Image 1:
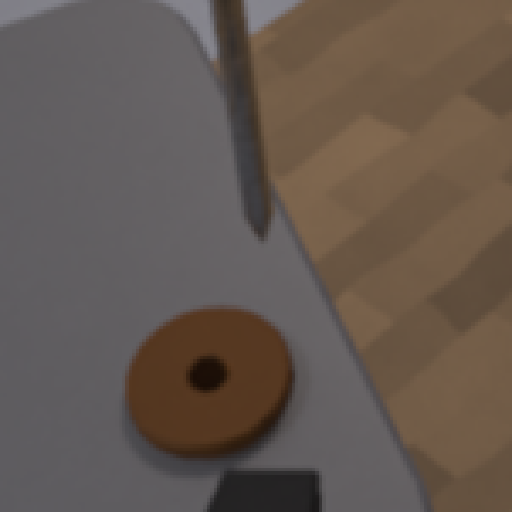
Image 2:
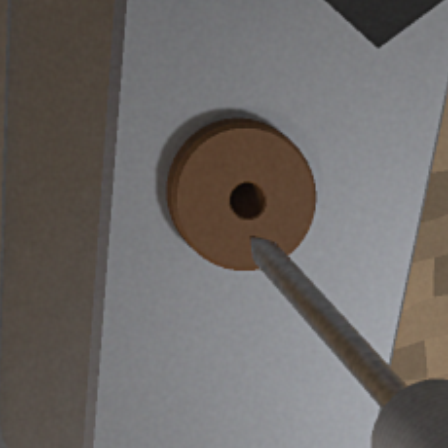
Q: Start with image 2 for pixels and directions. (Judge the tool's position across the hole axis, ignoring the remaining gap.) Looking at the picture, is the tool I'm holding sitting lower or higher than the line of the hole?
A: higher
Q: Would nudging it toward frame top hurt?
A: Yes
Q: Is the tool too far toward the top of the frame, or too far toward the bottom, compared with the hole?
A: Too far toward the top
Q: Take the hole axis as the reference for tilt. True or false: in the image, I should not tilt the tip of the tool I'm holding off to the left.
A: False
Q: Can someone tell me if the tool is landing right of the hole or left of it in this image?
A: It's landing left of it.
